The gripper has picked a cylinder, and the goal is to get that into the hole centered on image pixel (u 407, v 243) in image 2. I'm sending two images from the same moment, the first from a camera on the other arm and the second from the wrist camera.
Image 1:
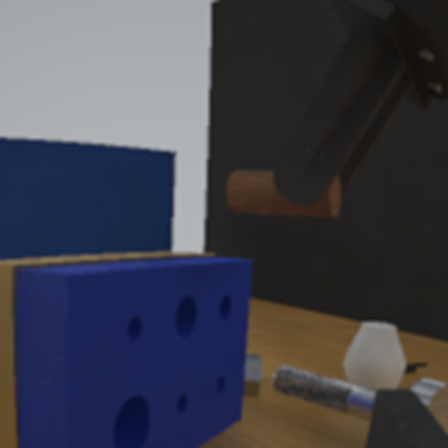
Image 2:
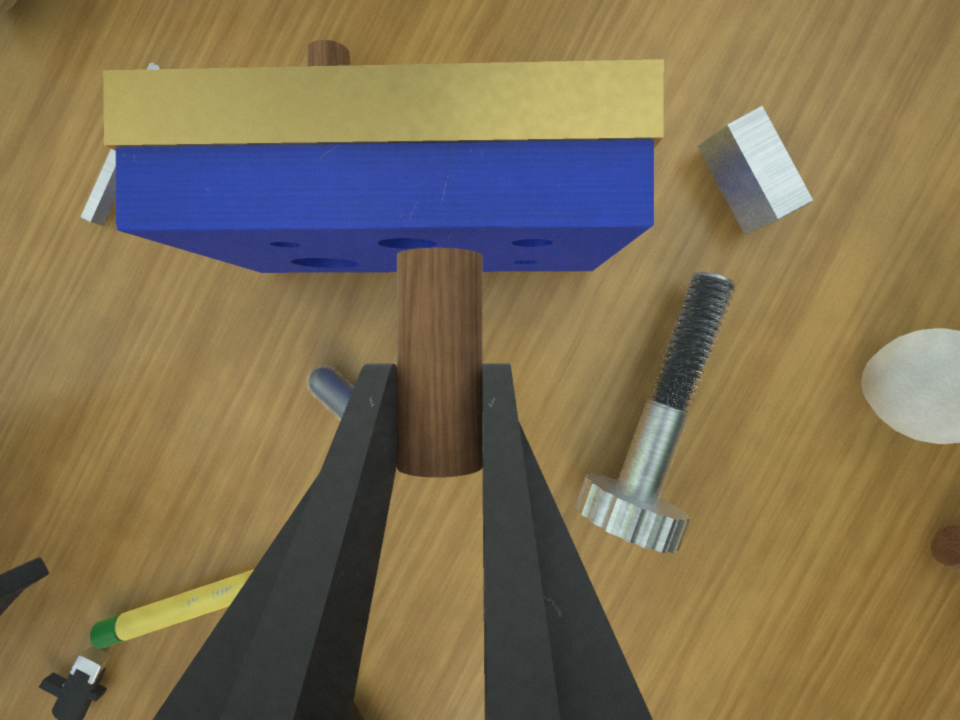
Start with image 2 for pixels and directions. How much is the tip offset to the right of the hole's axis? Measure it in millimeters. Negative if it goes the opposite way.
7.2
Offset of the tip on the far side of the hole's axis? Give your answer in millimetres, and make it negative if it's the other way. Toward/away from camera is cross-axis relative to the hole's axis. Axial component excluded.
-49.9
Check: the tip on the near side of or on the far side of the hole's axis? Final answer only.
Near side
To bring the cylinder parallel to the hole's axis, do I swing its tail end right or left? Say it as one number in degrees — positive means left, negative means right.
-0.1
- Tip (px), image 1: (235,192)
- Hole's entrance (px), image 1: (186,316)
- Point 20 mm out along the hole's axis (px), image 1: (234,323)
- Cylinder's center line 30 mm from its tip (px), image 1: (310,193)
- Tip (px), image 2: (439,255)
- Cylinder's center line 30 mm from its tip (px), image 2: (440,416)
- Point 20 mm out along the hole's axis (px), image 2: (407,315)
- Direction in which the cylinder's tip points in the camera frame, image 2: [0.00, -1.00, 0.00]
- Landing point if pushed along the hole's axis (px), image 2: (439,194)
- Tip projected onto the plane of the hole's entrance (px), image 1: (209,191)
